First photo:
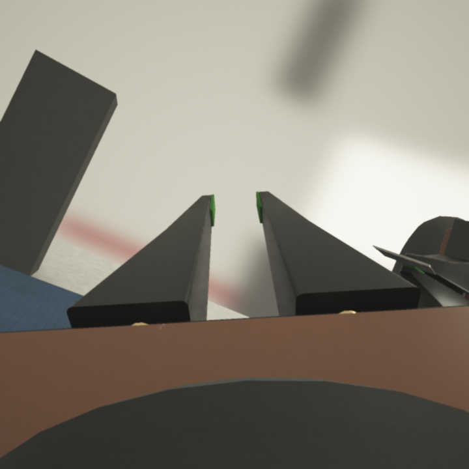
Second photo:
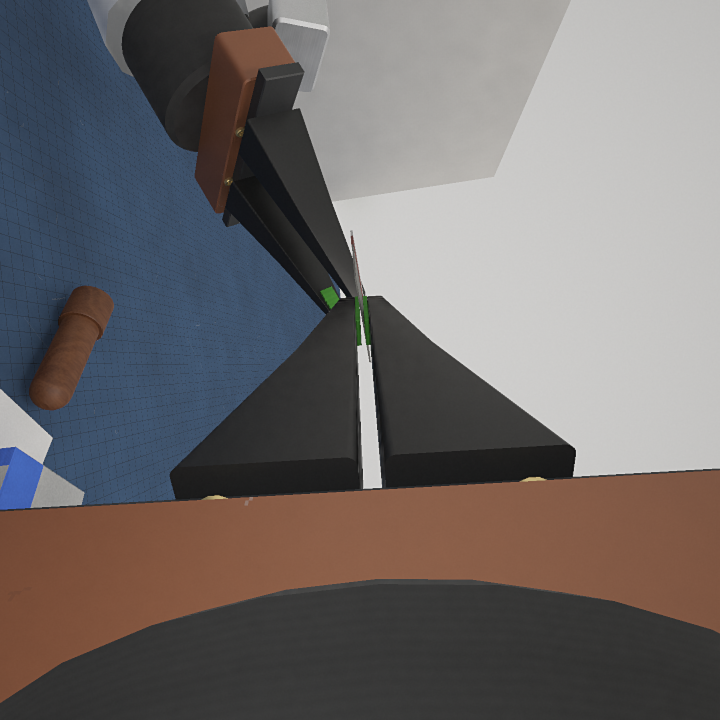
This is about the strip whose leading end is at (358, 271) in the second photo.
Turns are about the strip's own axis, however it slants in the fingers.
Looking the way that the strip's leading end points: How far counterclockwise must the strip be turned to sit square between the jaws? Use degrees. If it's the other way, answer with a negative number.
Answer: -5
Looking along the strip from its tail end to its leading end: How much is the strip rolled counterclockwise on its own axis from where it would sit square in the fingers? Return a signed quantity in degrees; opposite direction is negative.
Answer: +5
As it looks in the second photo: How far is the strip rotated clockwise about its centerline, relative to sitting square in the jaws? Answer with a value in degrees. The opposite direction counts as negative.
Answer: -5
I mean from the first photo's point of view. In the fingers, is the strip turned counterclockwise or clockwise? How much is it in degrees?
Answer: 5 degrees clockwise
